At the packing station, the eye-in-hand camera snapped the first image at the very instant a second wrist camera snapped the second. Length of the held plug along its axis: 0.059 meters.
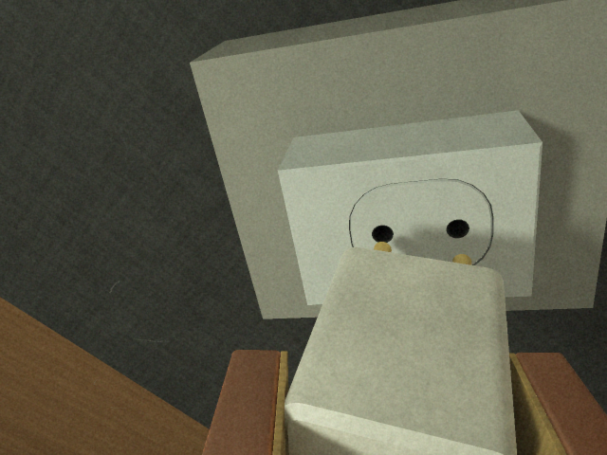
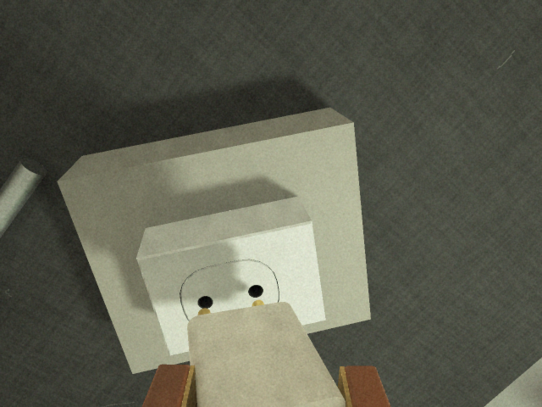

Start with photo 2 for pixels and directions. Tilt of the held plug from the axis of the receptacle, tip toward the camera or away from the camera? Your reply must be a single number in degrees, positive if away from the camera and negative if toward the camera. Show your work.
If it were straight, the held plug would be seen about 36° from end-on
It's seen about 35° from end-on
Its back end leans 36 - 35 = 1° toward the camera, so its tip points away from the camera
So: +1

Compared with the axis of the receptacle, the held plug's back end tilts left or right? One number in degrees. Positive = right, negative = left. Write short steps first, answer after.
Tip at (231, 308)
30 mm back along its center line: (251, 367)
If it were straight, that would be at (236, 372)
The difference has a component of 14.8 px right
At about 3.51 px/mm, that's 14.8 / 3.51 = 4.2 mm
Its back end leans asin(4.2 / 30) = 8° that way, so its tip points left
So: +8

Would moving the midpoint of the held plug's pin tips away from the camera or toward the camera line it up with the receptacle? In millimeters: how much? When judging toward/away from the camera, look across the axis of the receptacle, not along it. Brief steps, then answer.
Photo 2: tip at (231, 308), receptacle at (230, 296)
Photo 1: tip at (421, 254), receptacle at (419, 231)
Let g be the gap along the axis, d the offset away from photo 2's camera, and s the offset to the right in photo 2
s ≈ -0.2 mm
In photo 2 it looks 4.0 mm out along the axis: 0.57 g + 0.82 d = 4.0
In photo 1 it looks 5.5 mm out along the axis: 0.52 g - 0.84 d - 0.13 s = 5.5
Solving: g = 8.7 mm, d = -1.1 mm
So: Away, 1.1 mm

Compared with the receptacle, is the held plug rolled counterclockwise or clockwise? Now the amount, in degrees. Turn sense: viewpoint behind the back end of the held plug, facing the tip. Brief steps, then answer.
Across its tip, its midline runs from (197, 313) to (263, 303)
Matched to the receptacle, that would run from (198, 318) to (262, 298)
So it's rolled about 10° clockwise
So: Clockwise, 10°

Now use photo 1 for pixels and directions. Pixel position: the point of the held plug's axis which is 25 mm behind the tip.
(410, 324)

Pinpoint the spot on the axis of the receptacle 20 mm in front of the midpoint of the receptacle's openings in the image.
(424, 278)

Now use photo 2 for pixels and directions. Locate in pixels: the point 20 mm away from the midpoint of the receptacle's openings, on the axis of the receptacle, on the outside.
(233, 332)

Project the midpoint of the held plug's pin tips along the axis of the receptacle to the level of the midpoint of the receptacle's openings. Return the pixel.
(229, 294)

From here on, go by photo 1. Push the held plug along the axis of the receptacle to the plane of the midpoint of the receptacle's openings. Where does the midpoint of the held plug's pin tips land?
(419, 235)

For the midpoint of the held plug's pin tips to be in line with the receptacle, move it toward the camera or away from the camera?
Toward

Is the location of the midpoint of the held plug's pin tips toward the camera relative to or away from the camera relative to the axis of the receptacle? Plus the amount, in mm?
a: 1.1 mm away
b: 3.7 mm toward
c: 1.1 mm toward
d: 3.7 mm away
a
